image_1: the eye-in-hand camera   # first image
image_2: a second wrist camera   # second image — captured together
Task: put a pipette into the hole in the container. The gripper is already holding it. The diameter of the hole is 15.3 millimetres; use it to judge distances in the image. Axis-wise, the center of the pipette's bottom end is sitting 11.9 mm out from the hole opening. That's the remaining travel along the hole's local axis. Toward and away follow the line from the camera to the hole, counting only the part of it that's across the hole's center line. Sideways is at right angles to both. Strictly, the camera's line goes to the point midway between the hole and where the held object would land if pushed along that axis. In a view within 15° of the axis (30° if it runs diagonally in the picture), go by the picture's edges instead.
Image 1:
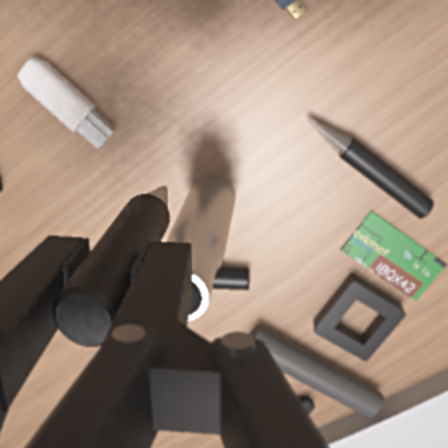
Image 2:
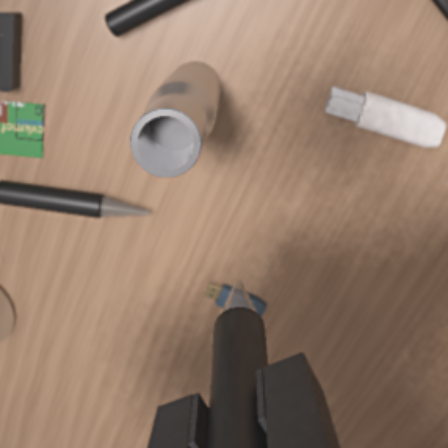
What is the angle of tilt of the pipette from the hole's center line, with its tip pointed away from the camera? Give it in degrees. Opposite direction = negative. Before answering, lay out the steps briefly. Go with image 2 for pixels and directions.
Tip at (238, 283)
50 mm back along its center line: (240, 399)
If it were straight, that would be at (238, 400)
The difference has a component of 1.3 px towards the camera
At about 3.96 px/mm, that's 1.3 / 3.96 = 0.3 mm
Its rear end leans asin(0.3 / 50) = 0° that way
Answer: 0
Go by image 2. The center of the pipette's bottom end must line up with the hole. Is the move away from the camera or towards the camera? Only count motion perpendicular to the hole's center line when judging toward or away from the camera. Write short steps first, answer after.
Image 2: tip at (238, 283), hole at (165, 143)
Image 1: tip at (164, 189), hole at (180, 296)
Let g be the gap along the axis, d the offset away from image 2's camera, and s the offset to the right in image 2
s ≈ 25.9 mm
In image 2 it looks 24.5 mm out along the axis: 0.26 g + 0.92 d - 0.3 s = 24.5
In image 1 it looks -28.0 mm out along the axis: 0.48 g - 0.83 d - 0.29 s = -28.0
Solving: g = 12.1 mm, d = 31.7 mm
Answer: Towards
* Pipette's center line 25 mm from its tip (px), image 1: (145, 218)
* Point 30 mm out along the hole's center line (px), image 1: (165, 344)
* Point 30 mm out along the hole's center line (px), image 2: (149, 175)
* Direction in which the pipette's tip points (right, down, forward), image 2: [-0.01, -0.40, 0.92]
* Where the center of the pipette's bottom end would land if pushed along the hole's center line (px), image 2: (238, 264)
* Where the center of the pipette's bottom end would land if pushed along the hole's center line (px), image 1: (171, 177)
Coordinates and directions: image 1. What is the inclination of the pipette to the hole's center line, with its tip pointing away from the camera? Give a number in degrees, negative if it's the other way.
0
